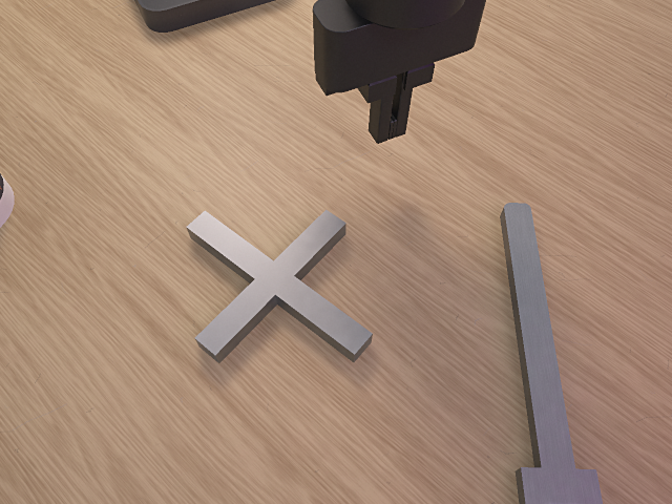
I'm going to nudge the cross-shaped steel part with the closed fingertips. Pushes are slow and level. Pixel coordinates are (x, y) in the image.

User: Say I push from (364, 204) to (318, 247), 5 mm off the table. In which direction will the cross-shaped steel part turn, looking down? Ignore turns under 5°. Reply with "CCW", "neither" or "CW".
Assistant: neither
